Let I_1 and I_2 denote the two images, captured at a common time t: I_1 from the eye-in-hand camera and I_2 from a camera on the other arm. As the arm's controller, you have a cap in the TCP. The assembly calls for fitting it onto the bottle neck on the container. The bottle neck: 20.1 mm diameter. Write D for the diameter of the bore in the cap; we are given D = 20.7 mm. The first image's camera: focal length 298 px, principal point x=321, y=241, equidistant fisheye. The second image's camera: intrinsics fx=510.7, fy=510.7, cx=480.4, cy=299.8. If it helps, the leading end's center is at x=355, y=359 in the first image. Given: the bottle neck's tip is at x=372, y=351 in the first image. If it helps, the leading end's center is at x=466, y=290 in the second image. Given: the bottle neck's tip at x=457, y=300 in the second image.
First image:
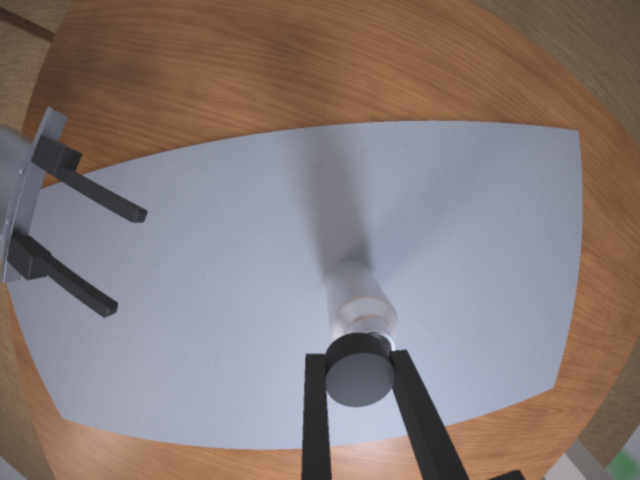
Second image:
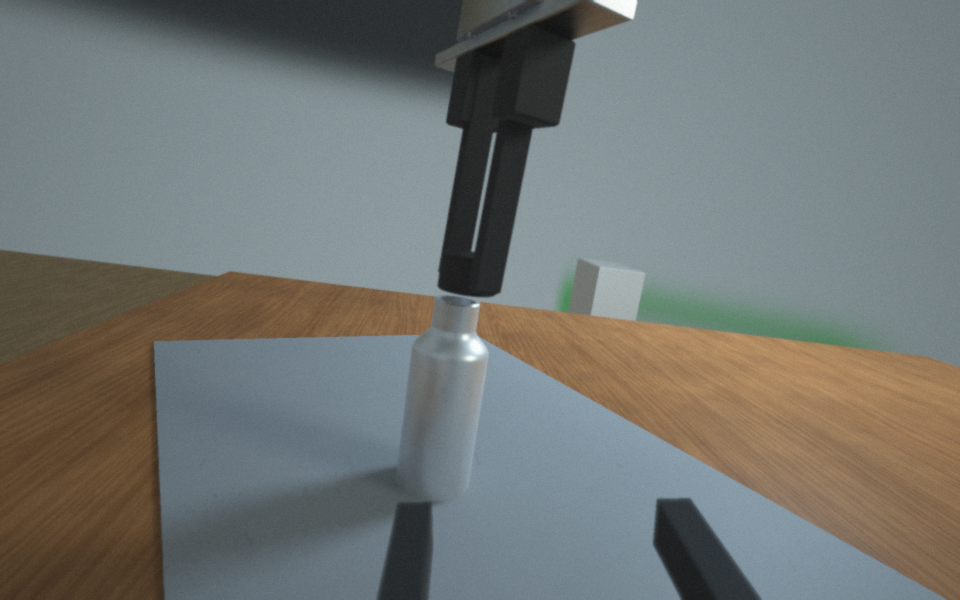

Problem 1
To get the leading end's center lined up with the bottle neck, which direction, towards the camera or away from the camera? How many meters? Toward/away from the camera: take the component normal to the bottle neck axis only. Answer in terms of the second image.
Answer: 0.0077 m away
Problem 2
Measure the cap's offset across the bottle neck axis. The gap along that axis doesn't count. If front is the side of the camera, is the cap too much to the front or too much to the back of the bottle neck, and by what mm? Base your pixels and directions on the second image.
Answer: Too much to the front, 7.7 mm.
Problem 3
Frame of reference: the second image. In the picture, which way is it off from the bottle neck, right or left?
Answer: right
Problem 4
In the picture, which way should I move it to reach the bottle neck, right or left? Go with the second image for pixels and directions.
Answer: left
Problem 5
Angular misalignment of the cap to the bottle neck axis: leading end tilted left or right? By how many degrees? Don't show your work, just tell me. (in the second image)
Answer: 0 degrees
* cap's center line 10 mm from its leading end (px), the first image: x=358, y=373
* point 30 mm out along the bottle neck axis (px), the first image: x=388, y=395
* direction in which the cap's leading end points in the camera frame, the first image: [-0.02, -0.18, 0.98]
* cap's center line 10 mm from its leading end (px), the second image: x=469, y=267
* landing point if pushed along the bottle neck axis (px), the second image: x=464, y=304
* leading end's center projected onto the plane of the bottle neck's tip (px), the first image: x=353, y=351
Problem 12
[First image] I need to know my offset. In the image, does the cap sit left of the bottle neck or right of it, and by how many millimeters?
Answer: Left of it, 7.9 mm
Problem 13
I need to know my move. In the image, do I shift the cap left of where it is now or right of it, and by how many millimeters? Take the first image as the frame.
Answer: Right of it, 7.9 mm
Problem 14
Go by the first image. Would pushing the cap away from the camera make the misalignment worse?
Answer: No
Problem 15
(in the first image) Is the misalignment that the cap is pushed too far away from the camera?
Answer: No
